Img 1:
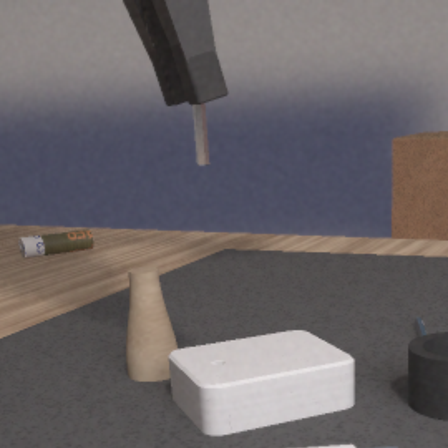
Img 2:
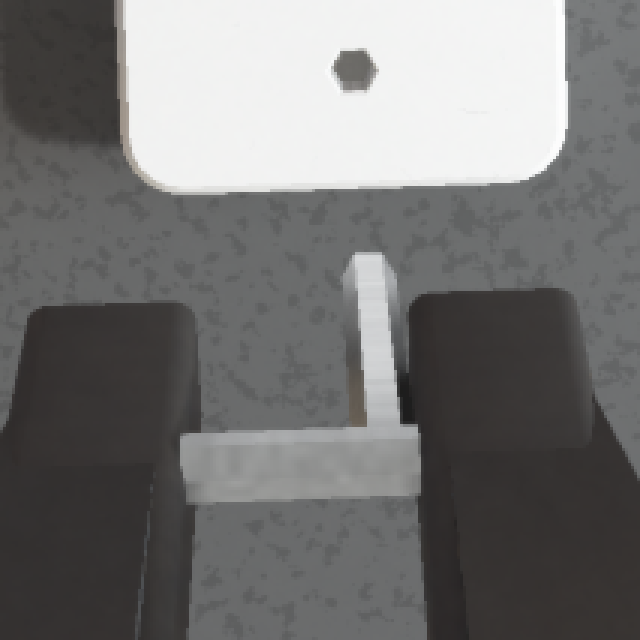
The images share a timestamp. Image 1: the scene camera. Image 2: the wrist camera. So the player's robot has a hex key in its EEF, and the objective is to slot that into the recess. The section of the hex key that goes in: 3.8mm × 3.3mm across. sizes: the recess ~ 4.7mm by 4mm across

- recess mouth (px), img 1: [218, 362]
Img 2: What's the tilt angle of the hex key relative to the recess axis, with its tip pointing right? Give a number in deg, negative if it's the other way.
0
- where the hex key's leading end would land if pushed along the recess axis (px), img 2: [354, 69]
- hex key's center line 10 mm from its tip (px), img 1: [200, 129]
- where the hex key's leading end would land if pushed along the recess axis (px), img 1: [218, 362]
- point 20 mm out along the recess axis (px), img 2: [355, 123]
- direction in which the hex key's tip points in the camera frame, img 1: [0.03, 0.93, 0.36]
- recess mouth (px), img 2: [352, 71]
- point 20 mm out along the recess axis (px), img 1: [213, 303]
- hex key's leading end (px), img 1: [203, 164]
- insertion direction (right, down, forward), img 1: [0.04, 0.93, 0.36]
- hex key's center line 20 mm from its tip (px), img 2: [377, 378]
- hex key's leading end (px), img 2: [368, 275]
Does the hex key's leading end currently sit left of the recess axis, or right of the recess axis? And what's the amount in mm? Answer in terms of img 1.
0.2 mm right
